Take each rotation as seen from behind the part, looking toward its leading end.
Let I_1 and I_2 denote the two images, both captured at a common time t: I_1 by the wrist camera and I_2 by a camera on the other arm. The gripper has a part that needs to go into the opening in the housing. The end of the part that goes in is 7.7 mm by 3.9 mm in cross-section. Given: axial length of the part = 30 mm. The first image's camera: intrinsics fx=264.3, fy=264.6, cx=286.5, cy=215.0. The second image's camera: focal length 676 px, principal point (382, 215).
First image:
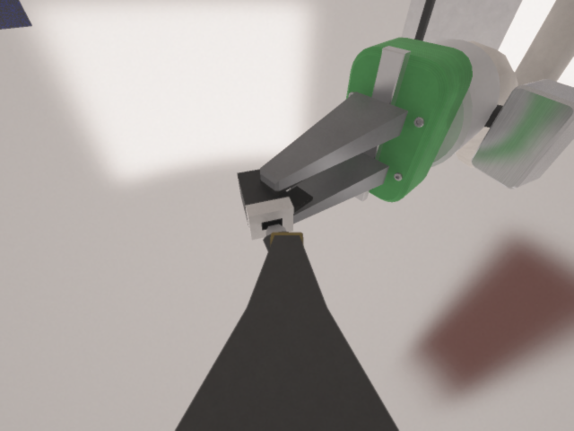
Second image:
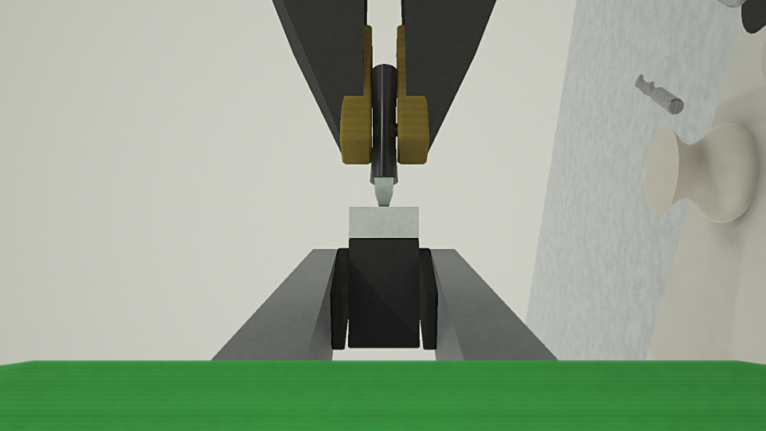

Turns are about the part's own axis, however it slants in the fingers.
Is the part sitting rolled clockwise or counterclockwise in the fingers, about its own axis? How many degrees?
0°
